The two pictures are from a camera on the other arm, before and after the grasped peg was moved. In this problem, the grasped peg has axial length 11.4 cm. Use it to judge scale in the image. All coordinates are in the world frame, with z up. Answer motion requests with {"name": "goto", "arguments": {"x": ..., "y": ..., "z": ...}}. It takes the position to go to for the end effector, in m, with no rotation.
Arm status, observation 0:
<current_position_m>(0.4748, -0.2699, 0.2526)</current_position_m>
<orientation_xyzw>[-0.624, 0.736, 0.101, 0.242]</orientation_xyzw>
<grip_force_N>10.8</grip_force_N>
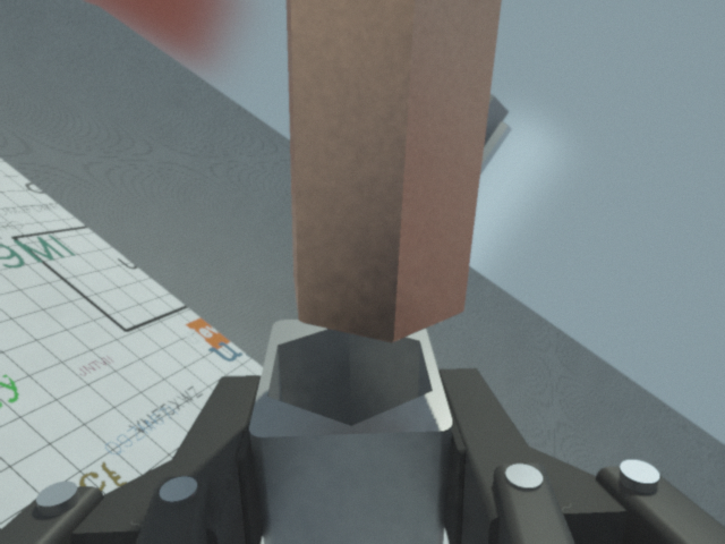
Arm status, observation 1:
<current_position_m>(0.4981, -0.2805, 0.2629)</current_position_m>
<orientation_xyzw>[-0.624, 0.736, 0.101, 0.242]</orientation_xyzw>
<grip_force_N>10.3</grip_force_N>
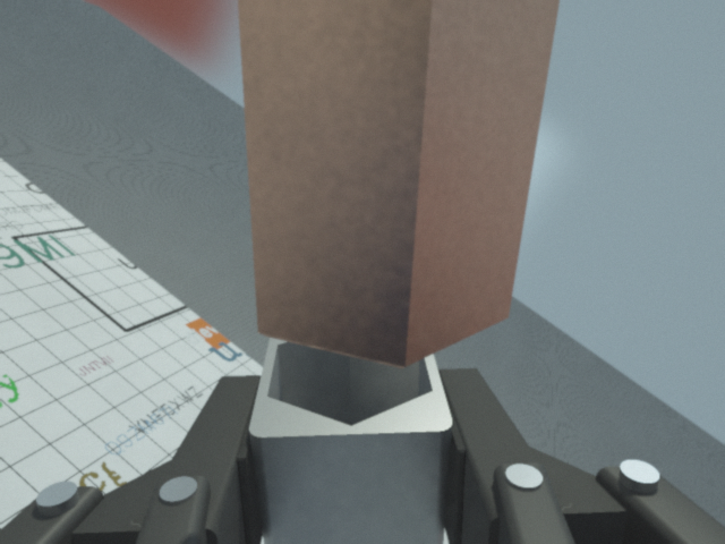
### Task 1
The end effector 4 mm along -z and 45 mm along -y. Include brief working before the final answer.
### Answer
Now at (0.4981, -0.2805, 0.2629)
Move by (0.0000, -0.0450, -0.0040)
x: 0.4981 + 0.0000 = 0.4981
y: -0.2805 - 0.0450 = -0.3255
z: 0.2629 - 0.0040 = 0.2589
So: {"name": "goto", "arguments": {"x": 0.4981, "y": -0.3255, "z": 0.2589}}

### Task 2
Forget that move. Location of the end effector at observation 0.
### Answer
(0.4748, -0.2699, 0.2526)
